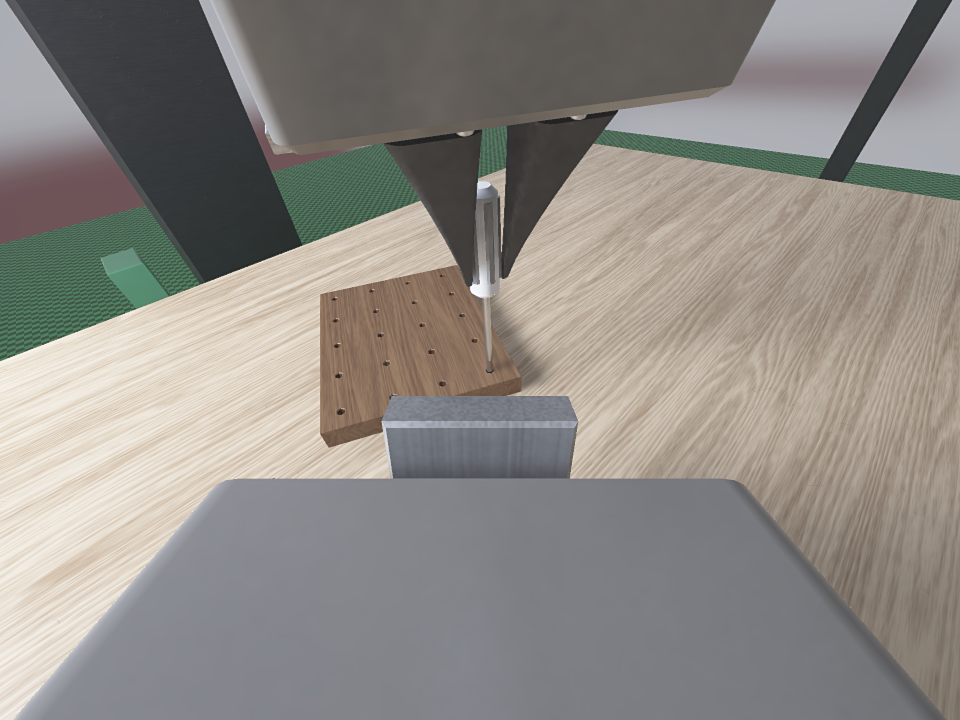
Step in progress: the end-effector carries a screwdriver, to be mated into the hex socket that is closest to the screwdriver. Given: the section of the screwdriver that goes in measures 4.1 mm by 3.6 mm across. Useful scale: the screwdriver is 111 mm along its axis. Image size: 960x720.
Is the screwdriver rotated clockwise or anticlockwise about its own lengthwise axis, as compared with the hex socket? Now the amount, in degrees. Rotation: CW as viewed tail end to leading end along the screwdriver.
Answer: Hard to tell from this view: probably between 37° clockwise and 13° anticlockwise. I'd look again from closer, or from another side.

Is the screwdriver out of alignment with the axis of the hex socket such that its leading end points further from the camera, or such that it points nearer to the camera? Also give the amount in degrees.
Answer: 0°
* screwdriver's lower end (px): [489, 370]
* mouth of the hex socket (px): [489, 370]
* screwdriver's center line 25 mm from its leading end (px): [488, 340]
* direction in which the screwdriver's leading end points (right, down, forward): [0.06, 0.72, 0.69]
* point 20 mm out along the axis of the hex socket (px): [488, 346]

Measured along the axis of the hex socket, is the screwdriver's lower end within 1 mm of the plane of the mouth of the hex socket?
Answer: yes
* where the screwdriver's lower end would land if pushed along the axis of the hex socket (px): [489, 370]
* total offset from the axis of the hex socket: 0.0 mm
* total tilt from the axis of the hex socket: 0°
